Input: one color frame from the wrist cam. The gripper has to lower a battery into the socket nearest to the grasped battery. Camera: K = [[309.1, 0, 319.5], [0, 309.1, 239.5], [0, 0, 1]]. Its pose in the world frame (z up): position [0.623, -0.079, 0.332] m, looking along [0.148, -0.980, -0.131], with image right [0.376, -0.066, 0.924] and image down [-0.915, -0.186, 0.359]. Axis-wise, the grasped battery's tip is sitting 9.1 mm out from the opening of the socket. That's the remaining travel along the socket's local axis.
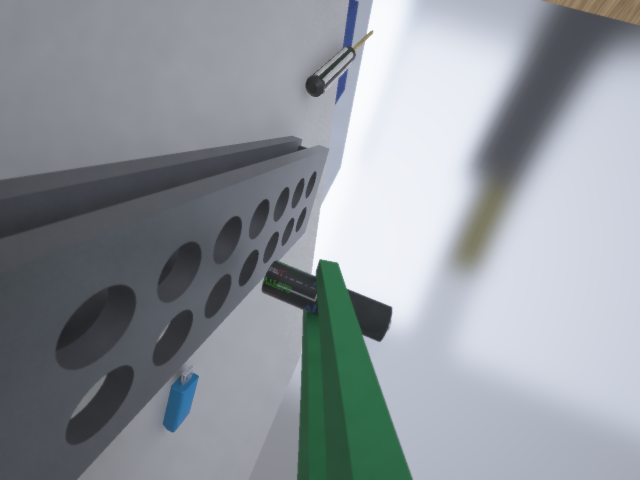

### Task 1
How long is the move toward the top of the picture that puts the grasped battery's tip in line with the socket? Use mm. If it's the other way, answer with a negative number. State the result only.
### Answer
0.0
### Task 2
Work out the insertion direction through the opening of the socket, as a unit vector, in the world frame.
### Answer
[0.00, 0.00, -1.00]
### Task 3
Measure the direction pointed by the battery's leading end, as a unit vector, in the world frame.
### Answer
[0.00, 0.00, -1.00]
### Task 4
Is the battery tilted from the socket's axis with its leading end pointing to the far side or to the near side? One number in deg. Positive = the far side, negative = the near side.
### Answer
0
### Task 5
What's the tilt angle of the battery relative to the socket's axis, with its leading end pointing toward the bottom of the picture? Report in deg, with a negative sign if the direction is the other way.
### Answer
0
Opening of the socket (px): [249, 267]
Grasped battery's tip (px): [269, 276]
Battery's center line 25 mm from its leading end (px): [326, 299]
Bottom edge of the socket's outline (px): [240, 286]
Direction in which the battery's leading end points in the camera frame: [-0.92, -0.36, 0.13]
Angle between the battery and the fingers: 70 degrees
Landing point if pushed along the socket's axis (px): [249, 267]
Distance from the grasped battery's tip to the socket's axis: 0.0 mm
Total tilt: 0 degrees
